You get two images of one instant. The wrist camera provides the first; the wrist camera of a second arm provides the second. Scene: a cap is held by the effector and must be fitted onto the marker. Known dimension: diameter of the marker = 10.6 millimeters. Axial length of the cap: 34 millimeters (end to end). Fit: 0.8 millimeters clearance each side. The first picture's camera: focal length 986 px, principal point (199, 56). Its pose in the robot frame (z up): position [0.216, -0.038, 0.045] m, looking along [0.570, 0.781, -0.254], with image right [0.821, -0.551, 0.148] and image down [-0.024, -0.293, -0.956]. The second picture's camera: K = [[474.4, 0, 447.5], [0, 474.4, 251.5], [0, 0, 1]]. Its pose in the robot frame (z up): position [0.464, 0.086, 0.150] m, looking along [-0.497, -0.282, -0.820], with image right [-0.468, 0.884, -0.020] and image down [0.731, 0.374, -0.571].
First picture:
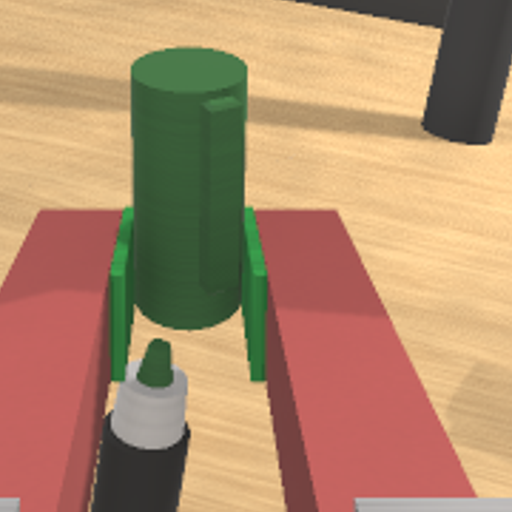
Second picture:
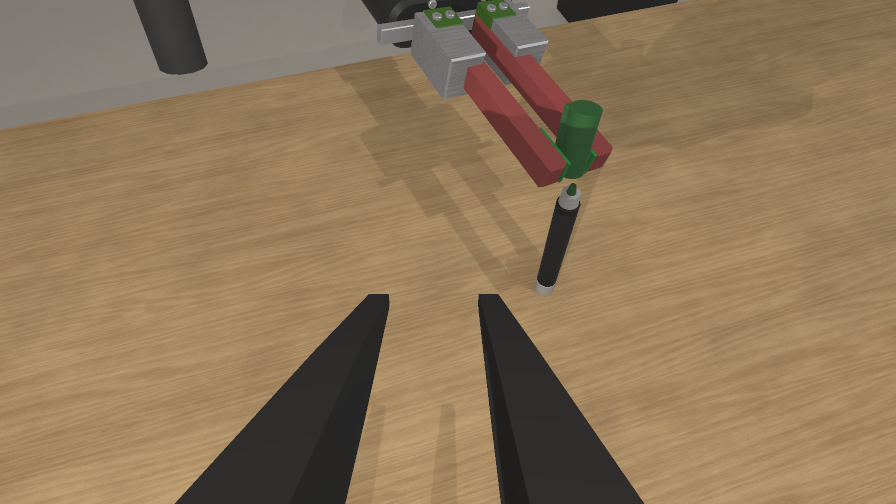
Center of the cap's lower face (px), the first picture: (188, 298)
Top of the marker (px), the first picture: (160, 344)
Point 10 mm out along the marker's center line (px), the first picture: (170, 280)
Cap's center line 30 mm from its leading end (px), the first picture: (189, 96)
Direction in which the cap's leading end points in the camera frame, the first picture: [-0.01, 0.93, 0.38]
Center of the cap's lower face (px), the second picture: (569, 170)
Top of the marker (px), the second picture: (573, 185)
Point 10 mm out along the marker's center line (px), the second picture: (577, 171)
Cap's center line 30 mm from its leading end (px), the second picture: (584, 115)
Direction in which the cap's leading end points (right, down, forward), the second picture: [-0.04, 0.71, 0.71]
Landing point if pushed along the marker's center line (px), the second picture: (565, 183)
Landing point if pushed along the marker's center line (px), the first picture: (178, 358)

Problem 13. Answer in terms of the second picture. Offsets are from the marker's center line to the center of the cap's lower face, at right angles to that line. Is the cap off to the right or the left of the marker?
It's off to the left.

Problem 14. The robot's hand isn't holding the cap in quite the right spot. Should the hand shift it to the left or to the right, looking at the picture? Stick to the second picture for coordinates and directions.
It should shift it to the right.

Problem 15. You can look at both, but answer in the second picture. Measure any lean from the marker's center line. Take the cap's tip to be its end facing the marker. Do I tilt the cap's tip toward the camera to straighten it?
No.

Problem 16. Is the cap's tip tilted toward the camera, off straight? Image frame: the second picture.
Yes.

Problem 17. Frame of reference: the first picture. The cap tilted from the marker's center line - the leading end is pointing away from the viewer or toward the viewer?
Away

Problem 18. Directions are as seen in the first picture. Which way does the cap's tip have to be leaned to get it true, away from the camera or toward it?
Toward

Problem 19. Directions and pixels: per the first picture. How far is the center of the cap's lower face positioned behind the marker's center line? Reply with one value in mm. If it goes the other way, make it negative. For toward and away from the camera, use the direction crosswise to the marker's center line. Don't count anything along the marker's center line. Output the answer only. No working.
-2.6

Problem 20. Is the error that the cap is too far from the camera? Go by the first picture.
No
